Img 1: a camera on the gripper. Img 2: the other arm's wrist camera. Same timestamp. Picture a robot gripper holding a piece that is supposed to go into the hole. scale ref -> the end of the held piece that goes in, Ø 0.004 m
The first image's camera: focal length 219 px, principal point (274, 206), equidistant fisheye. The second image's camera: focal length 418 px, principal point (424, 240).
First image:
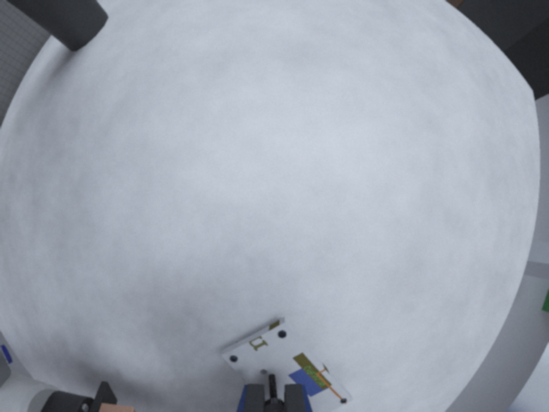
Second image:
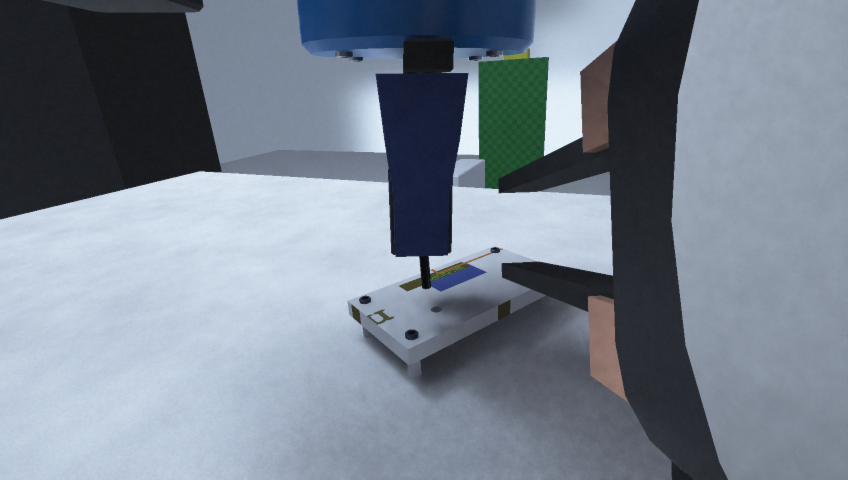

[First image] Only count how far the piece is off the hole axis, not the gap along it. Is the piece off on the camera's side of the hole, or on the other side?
the camera's side
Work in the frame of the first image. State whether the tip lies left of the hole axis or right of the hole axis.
right
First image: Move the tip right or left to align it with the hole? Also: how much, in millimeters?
left, 4.9 mm
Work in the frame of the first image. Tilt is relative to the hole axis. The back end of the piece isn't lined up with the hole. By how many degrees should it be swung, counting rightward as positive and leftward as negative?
-3°
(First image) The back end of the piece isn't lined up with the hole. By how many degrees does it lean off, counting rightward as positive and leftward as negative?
+3°
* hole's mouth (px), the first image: (263, 371)
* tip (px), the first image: (271, 375)
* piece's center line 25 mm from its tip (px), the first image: (274, 405)
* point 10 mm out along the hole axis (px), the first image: (262, 382)
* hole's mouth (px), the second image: (436, 309)
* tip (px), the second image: (426, 287)
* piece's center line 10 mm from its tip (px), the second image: (424, 264)
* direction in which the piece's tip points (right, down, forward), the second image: [0.08, 0.95, 0.31]
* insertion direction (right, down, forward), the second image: [0.05, 0.93, 0.36]
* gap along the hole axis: 7.5 mm
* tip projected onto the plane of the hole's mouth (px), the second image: (427, 303)
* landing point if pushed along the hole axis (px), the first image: (272, 368)
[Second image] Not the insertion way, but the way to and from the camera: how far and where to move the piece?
4.9 mm closer to the camera
